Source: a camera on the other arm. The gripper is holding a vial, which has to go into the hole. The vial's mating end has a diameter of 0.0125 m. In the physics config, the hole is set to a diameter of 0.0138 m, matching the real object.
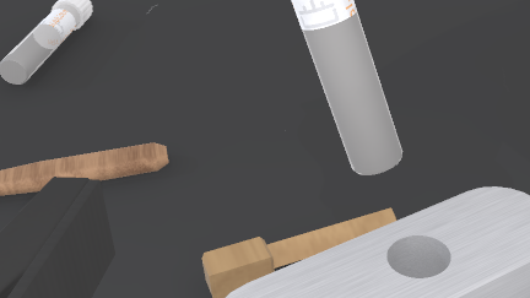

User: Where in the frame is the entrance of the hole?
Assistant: (418, 256)
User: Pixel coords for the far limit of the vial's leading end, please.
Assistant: (379, 152)
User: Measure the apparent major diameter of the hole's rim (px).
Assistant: 64 px
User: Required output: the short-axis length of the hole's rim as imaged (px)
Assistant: 43 px
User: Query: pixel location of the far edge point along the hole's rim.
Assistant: (418, 235)
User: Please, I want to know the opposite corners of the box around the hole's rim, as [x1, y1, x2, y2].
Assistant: [386, 235, 451, 278]
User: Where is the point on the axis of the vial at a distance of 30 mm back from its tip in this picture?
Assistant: (337, 44)
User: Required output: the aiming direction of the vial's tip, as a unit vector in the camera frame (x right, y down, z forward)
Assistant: [0.29, 0.87, 0.41]
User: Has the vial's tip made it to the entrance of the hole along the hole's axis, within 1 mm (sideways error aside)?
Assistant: no
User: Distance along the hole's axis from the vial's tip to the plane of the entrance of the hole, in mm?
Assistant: 8.9 mm
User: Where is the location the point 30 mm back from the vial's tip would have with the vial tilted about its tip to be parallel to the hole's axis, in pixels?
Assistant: (376, 45)
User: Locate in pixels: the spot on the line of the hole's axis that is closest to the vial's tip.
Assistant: (419, 223)
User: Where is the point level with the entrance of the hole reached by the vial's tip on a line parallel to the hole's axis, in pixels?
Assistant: (378, 193)
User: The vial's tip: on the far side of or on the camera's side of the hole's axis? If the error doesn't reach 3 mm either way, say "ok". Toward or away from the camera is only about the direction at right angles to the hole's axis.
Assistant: far side
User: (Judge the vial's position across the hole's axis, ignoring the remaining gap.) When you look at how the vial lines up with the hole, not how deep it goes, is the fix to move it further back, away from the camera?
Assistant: No
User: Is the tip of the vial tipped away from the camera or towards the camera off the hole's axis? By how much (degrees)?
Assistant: towards, 7°
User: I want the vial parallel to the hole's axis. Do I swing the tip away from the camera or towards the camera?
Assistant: away
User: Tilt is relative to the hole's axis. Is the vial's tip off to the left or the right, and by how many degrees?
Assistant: The right, 17°
